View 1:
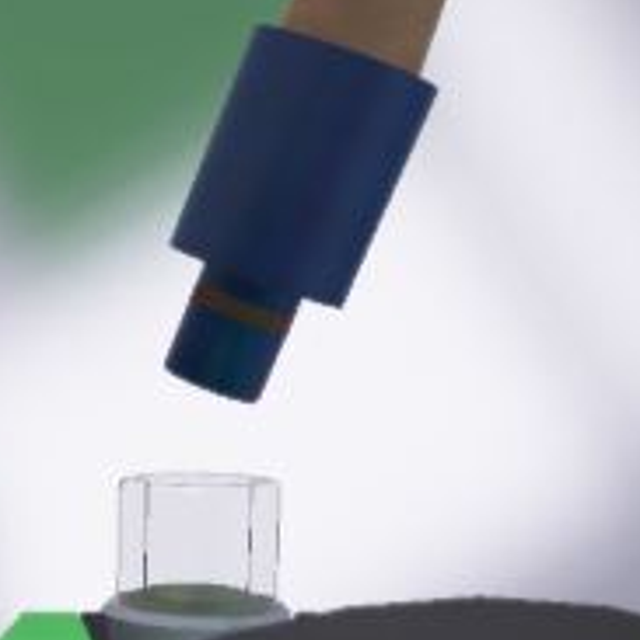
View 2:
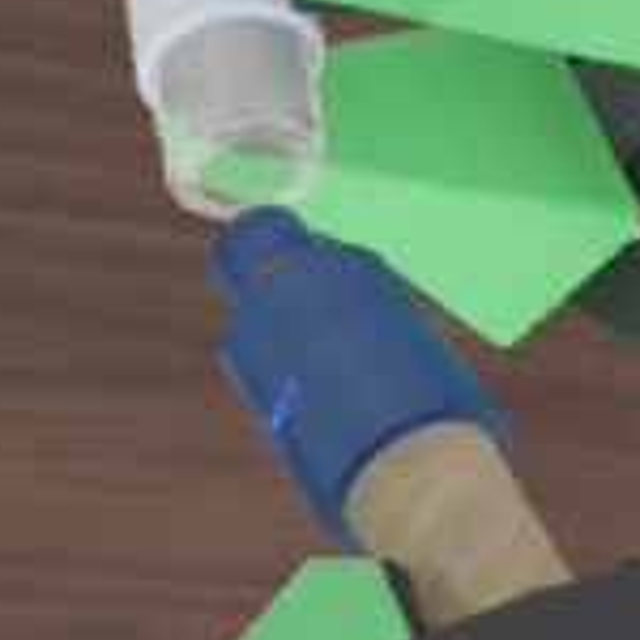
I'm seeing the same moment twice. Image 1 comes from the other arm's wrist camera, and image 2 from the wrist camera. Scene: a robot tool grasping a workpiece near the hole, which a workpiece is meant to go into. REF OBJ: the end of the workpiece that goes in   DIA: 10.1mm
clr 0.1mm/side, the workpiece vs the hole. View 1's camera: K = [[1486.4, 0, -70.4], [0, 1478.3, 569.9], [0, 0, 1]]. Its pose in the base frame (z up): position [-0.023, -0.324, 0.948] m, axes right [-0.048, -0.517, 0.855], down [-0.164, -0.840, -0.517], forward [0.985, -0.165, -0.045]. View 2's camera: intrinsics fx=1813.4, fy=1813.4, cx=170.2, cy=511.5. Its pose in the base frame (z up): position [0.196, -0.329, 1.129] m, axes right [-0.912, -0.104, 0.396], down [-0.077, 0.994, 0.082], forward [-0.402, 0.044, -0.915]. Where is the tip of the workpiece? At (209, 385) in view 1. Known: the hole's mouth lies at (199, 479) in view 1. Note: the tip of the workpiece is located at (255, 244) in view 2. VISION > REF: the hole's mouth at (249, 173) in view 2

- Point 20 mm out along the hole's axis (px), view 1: (205, 272)
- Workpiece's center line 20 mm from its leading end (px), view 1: (292, 187)
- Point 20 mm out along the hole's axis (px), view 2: (278, 349)
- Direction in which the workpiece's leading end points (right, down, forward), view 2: [-0.39, -0.70, 0.59]
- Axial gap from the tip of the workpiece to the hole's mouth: 9 mm
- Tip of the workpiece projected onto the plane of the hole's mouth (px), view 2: (243, 165)
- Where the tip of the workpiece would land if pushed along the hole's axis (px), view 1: (207, 477)

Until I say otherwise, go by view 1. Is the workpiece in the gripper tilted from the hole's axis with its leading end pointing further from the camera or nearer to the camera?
Further

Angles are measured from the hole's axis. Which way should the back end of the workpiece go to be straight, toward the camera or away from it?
Away from the camera, by 6°.

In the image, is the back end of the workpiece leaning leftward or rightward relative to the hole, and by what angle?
Rightward, 21°
